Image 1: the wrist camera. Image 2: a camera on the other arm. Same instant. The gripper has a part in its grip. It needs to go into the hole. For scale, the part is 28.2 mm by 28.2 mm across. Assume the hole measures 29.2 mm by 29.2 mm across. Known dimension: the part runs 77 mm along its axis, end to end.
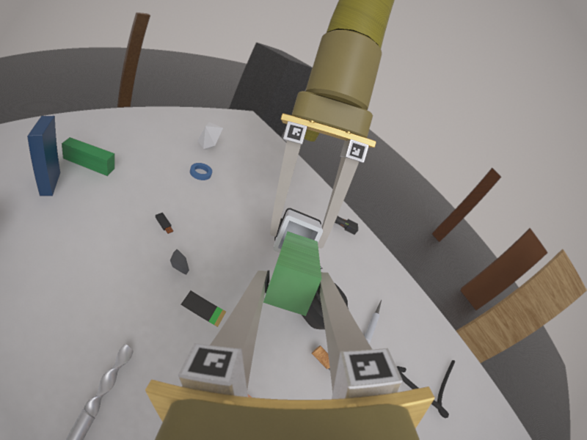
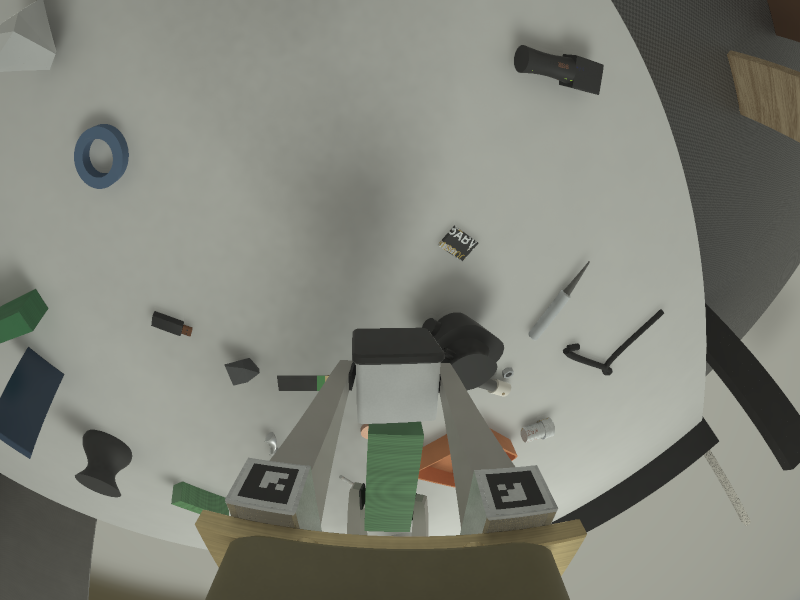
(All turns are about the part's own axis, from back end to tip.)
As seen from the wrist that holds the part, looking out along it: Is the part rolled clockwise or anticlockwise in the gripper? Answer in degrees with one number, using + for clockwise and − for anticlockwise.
17

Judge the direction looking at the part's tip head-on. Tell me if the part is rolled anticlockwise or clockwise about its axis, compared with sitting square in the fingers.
Anticlockwise

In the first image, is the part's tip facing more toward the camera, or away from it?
Away

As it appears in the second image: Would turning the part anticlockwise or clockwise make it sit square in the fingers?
Clockwise
